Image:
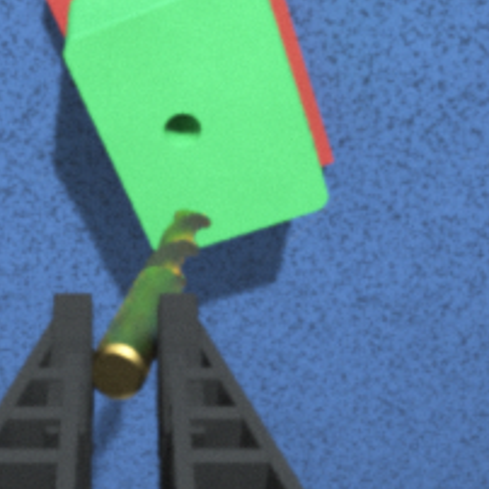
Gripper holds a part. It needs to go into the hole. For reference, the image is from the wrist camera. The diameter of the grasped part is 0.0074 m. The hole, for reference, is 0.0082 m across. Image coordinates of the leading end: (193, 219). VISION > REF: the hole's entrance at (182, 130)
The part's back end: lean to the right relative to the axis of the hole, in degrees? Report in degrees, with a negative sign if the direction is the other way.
-8

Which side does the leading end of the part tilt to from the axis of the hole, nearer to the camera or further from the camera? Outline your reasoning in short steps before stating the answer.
Leading end at (193, 219)
50 mm back along its center line: (151, 302)
If it were straight, that would be at (208, 404)
The difference has a component of 88.1 px nearer to the camera
At about 4.86 px/mm, that's 88.1 / 4.86 = 18.1 mm
Its back end leans asin(18.1 / 50) = 21° that way, so its leading end points further from the camera
So: Further

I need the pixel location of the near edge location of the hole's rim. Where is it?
(181, 113)

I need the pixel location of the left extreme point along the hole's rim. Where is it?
(163, 131)

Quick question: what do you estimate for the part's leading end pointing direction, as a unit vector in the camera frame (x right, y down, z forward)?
[0.19, -0.35, 0.92]

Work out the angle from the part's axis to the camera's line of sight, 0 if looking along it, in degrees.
16°

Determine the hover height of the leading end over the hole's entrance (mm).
33.4 mm

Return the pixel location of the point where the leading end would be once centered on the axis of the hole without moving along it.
(189, 219)
